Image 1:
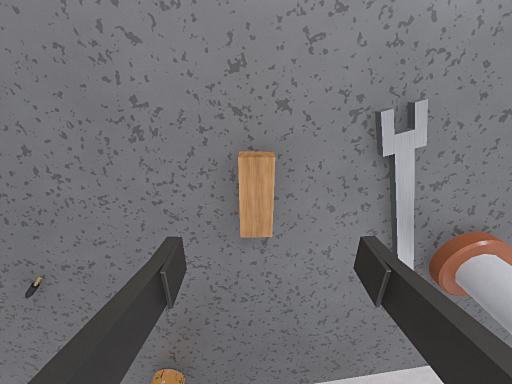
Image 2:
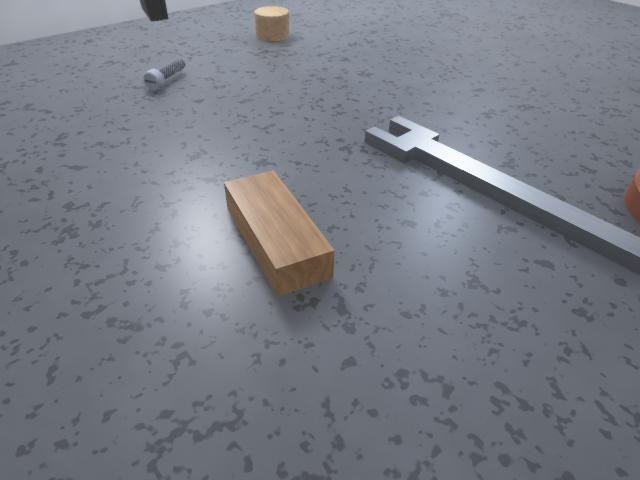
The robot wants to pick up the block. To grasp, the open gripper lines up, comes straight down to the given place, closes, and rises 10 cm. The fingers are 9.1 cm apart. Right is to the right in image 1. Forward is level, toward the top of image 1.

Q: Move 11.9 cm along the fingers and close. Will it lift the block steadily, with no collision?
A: Yes
